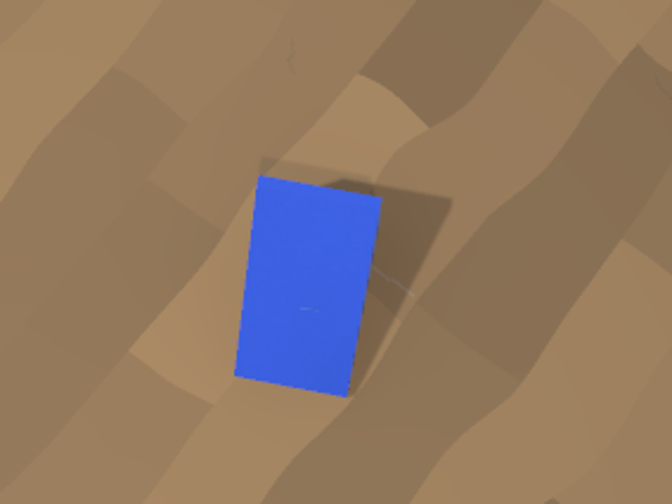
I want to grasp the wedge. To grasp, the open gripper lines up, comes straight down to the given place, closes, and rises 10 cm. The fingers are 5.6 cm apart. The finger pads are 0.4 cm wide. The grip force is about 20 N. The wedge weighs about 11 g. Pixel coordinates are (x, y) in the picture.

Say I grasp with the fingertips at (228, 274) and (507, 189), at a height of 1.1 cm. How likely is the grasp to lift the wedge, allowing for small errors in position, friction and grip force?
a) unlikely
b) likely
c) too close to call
b
